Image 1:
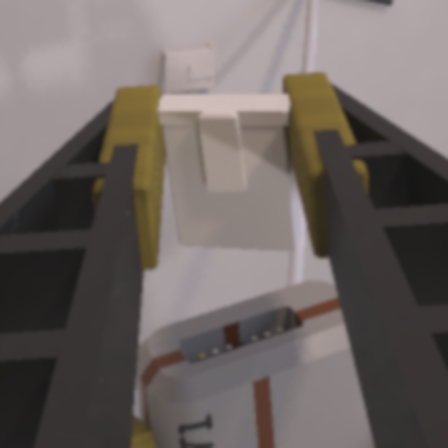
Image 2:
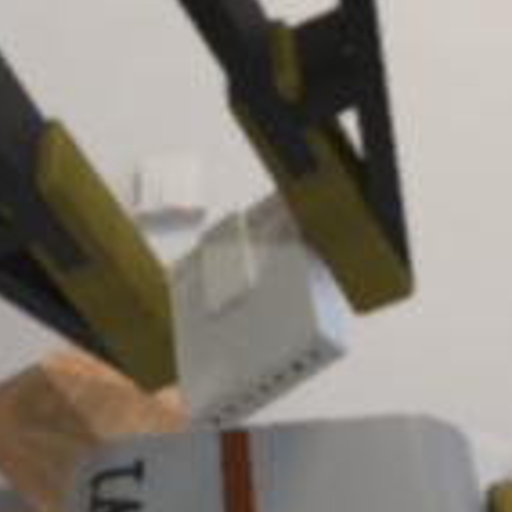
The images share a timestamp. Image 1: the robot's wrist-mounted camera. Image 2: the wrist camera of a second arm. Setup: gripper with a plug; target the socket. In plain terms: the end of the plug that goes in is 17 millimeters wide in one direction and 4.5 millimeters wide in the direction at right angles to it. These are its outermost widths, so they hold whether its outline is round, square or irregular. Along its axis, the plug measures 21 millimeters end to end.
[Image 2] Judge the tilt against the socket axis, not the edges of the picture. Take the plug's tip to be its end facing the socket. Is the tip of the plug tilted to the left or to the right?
The tip is tilted to the right.
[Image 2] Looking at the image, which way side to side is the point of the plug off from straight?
Right
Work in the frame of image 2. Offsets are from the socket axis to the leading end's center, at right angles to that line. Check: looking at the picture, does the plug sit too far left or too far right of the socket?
Too far right
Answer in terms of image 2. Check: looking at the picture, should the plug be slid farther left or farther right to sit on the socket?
Farther left
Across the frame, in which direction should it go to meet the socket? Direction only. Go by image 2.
left
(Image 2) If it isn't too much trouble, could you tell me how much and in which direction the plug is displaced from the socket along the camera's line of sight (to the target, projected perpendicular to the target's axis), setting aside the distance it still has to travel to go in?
3.6 mm away from the camera
